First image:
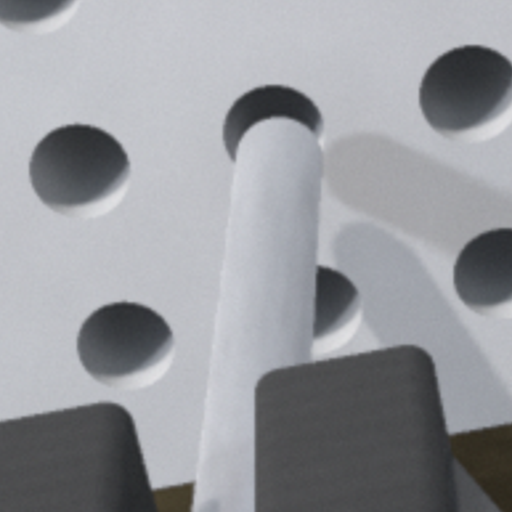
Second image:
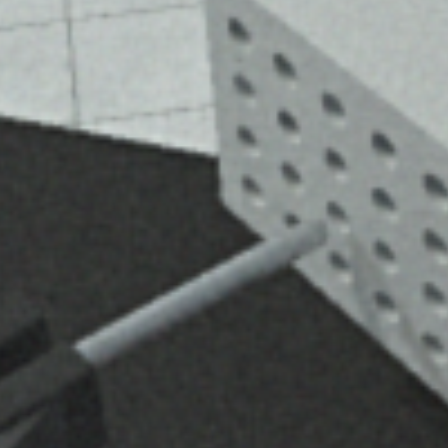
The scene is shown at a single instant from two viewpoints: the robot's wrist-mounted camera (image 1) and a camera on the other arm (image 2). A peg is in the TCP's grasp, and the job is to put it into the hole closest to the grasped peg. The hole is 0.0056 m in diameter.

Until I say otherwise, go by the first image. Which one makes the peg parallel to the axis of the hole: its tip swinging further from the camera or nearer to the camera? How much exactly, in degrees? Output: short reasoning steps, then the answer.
If it were straight, the peg would be seen about 23° from end-on
It's seen about 22° from end-on
Its back end leans 23 - 22 = 1° nearer to the camera, so its tip points further from the camera
Answer: Nearer, 1°
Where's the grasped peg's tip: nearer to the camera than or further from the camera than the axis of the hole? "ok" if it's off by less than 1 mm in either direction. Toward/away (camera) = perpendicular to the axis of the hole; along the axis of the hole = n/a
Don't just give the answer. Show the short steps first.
The first image: tip at (279, 154), hole at (273, 133)
The second image: tip at (322, 228), hole at (337, 217)
Let g be the gap along the axis, d the offset away from the first image's camera, and s the offset to the right in the first image
s ≈ 0.3 mm
In the first image it looks 1.1 mm out along the axis: 0.38 g + 0.92 d = 1.1
In the second image it looks 2.9 mm out along the axis: 0.9 g + 0.38 d - 0.19 s = 2.9
Solving: g = 3.4 mm, d = -0.2 mm
Answer: ok
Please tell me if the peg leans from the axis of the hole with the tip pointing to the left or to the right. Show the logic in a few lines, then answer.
Tip at (279, 154)
30 mm back along its center line: (257, 404)
If it were straight, that would be at (286, 415)
The difference has a component of 28.3 px to the left
At about 22.17 px/mm, that's 28.3 / 22.17 = 1.3 mm
Its back end leans asin(1.3 / 30) = 2° that way, so its tip points to the right
Answer: Right
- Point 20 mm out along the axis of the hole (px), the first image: (276, 290)
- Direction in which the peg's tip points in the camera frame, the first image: [0.03, -0.53, 0.85]
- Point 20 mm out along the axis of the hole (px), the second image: (232, 282)
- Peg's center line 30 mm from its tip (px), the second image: (154, 320)
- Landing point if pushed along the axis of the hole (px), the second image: (339, 217)
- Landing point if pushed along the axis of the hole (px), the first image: (279, 130)
